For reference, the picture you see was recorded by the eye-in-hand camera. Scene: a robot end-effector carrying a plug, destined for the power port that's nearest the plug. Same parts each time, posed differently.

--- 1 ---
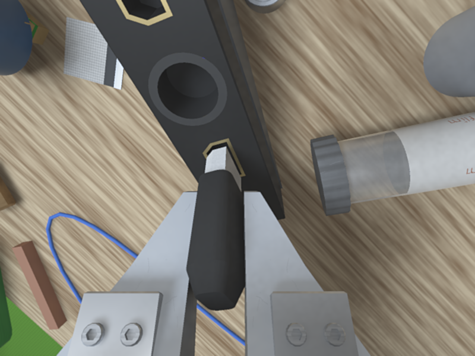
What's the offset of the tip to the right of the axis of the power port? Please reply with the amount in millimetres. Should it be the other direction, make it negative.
0.1
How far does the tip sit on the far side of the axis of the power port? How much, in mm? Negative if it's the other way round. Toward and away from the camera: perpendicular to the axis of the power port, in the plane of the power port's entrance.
0.2
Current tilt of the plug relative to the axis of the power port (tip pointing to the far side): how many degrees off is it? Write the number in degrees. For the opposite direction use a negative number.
0
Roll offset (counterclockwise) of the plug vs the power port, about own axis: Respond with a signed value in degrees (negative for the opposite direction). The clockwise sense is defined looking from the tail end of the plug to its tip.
0
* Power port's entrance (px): (223, 161)

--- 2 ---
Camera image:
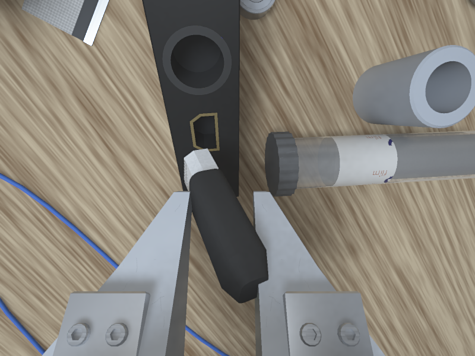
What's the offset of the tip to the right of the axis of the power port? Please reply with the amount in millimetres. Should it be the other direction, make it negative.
-4.5
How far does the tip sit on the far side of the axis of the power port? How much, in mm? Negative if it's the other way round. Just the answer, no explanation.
0.6
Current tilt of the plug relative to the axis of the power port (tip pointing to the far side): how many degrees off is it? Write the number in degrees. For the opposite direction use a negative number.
1
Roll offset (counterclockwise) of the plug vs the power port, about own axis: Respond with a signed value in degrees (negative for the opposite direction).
-8
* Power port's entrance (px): (205, 133)

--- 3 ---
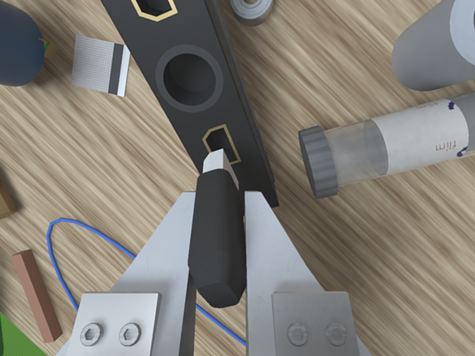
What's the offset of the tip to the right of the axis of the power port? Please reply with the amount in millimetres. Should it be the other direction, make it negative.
-0.1
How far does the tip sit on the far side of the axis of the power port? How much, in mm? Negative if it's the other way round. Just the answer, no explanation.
0.2
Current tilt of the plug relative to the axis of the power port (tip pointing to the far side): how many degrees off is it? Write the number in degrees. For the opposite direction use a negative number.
0
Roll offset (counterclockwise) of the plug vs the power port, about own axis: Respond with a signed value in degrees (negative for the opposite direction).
0
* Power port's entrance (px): (220, 147)

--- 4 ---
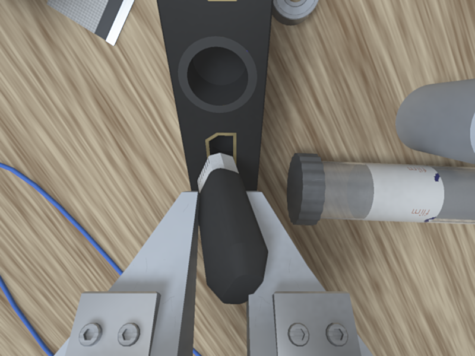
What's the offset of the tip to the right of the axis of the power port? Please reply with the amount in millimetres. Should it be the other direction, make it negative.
-2.5
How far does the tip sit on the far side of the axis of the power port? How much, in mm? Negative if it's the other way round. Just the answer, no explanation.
4.4
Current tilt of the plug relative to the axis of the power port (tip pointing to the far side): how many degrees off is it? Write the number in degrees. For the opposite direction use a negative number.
10
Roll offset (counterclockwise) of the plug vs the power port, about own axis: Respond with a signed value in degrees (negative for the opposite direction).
-27
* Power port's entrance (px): (221, 153)
